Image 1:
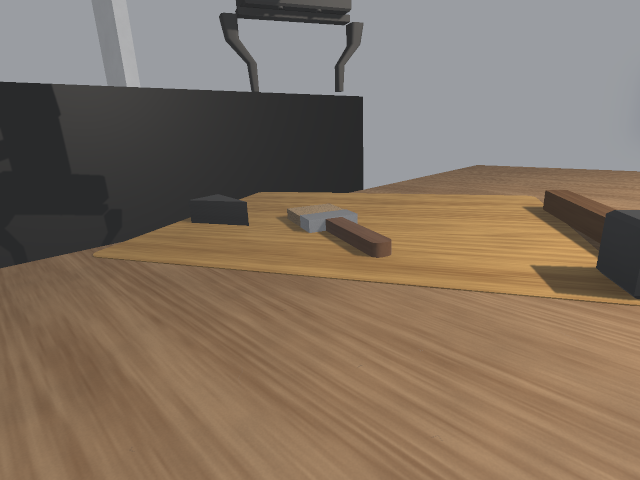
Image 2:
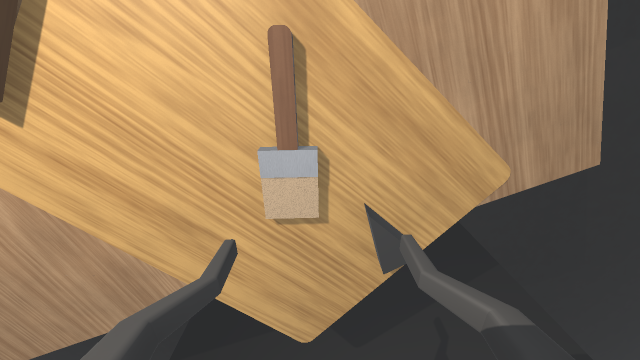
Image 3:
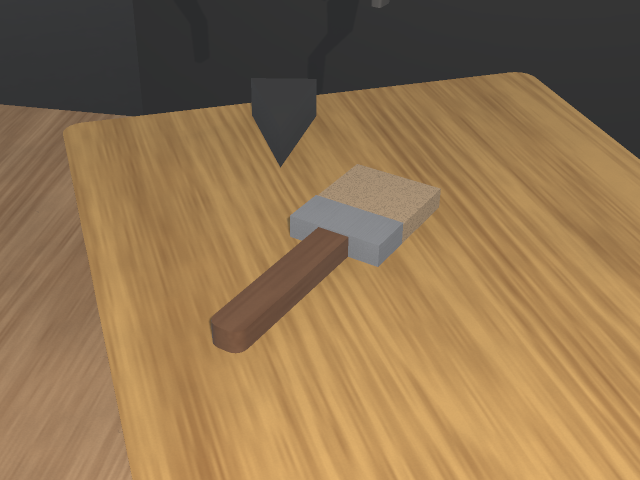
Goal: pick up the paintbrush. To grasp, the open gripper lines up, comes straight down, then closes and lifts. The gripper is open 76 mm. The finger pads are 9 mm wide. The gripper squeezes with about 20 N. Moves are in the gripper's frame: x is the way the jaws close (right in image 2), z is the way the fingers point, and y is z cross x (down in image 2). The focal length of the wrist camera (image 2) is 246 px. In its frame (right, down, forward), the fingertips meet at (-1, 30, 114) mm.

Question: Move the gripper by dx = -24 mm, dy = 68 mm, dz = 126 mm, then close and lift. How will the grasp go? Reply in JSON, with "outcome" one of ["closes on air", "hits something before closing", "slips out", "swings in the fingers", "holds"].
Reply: {"outcome": "closes on air"}

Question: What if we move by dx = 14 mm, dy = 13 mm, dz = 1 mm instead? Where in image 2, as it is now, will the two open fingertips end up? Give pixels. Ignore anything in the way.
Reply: (269, 266) and (424, 262)

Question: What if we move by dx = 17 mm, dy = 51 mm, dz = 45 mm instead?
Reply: (290, 264) and (396, 261)
